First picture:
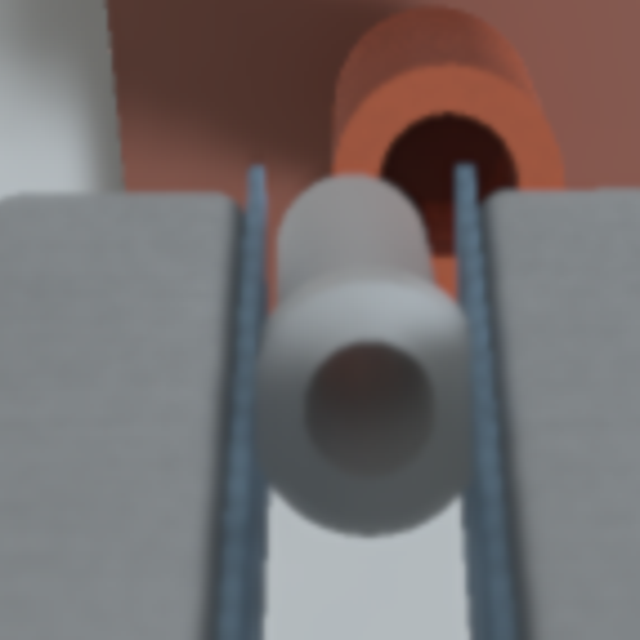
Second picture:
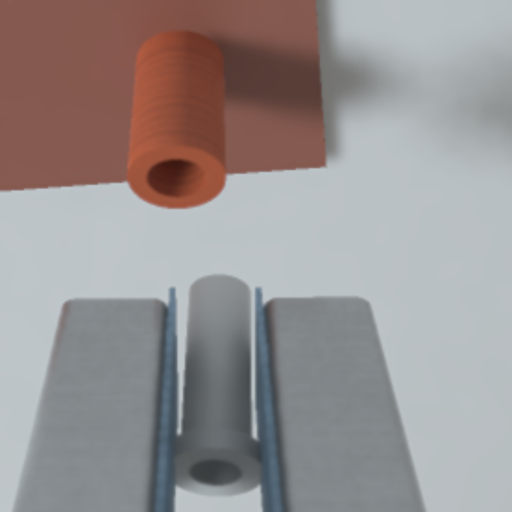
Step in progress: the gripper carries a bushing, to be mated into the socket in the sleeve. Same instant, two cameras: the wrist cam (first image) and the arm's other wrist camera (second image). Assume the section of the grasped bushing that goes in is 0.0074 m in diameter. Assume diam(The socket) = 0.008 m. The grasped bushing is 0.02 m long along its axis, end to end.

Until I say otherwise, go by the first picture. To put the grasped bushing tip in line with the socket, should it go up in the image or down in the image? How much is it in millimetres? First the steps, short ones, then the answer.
Tip at (351,251), socket at (448,184)
Gap along the axis ≈ 16.4 mm
Pushed straight in, it lands at (350,175)
Its miss has a component of 8.8 px up in the image
Scale that way ≈ 18.3 px/mm
Offset = 8.8 / 18.3 = 0.5 mm
=> down, 0.5 mm
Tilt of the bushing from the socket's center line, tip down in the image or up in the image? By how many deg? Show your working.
Tip at (351,251)
20 mm back along its center line: (369,404)
If it were straight, that would be at (352,381)
The difference has a component of 23.5 px down in the image
At about 25.82 px/mm, that's 23.5 / 25.82 = 0.9 mm
Its rear end leans asin(0.9 / 20) = 3° that way, so its tip points up in the image
=> up, 3 degrees
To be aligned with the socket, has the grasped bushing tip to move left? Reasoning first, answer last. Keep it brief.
Tip at (351,251), socket at (448,184)
Gap along the axis ≈ 16.4 mm
Pushed straight in, it lands at (350,175)
Its miss has a component of 97.9 px left
Scale that way ≈ 17.65 px/mm
Offset = 97.9 / 17.65 = 5.5 mm
=> no
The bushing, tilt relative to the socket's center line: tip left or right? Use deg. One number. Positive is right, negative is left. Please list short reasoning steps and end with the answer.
Tip at (351,251)
20 mm back along its center line: (369,404)
If it were straight, that would be at (352,381)
The difference has a component of 17.0 px right
At about 24.57 px/mm, that's 17.0 / 24.57 = 0.7 mm
Its rear end leans asin(0.7 / 20) = 2° that way, so its tip points left
=> -2
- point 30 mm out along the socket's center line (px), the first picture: (479,346)
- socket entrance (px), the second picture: (176,178)
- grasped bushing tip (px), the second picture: (219,293)
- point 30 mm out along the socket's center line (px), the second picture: (169,406)
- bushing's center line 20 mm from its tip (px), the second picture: (215,468)
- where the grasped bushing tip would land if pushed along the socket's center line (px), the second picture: (218,180)
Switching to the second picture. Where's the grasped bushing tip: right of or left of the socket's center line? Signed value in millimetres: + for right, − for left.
+5.6
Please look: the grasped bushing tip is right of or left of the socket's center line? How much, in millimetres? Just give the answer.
right, 5.6 mm
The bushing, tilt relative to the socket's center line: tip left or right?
right
